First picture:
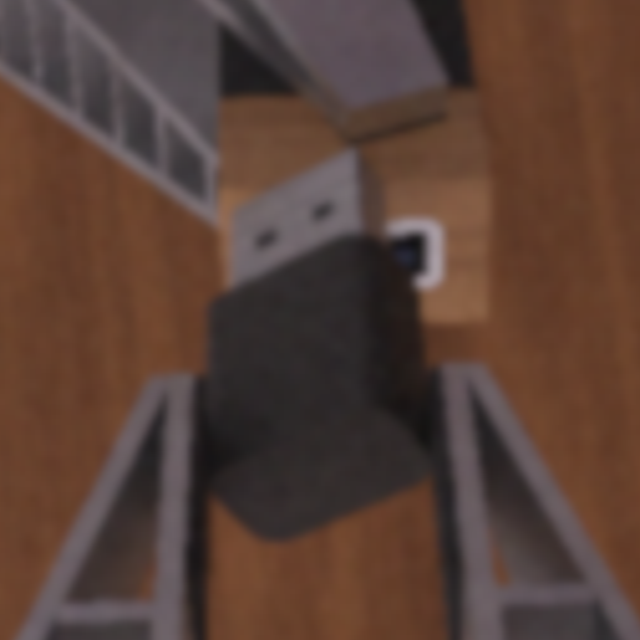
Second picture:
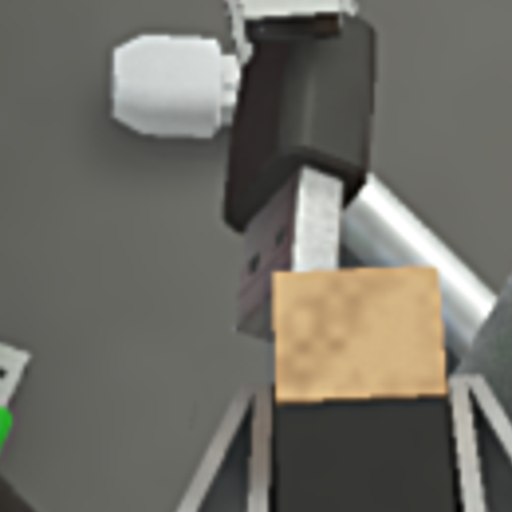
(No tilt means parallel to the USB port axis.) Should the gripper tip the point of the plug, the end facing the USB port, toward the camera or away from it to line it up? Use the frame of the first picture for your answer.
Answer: Away from it
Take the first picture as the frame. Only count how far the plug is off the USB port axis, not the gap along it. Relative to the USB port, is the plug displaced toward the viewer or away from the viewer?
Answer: Toward the viewer
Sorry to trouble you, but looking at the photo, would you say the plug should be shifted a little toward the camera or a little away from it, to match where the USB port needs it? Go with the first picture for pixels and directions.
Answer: away
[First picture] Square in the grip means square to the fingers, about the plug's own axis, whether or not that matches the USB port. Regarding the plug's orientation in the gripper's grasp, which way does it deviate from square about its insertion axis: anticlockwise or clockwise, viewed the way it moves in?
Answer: Anticlockwise
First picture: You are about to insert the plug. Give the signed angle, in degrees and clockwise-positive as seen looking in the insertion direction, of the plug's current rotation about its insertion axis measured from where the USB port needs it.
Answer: -31°
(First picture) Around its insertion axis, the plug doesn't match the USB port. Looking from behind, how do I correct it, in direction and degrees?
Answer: Clockwise by 31°
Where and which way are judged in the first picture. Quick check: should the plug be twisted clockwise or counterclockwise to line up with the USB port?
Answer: clockwise
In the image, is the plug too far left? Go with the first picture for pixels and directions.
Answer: Yes
